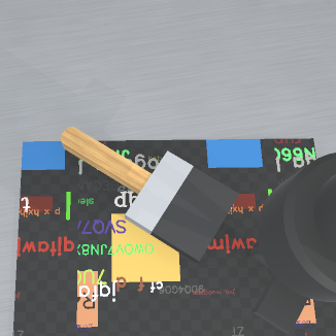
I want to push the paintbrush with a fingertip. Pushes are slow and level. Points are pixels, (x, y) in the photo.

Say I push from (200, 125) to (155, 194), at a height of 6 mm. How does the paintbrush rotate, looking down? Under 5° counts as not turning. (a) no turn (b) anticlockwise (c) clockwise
a
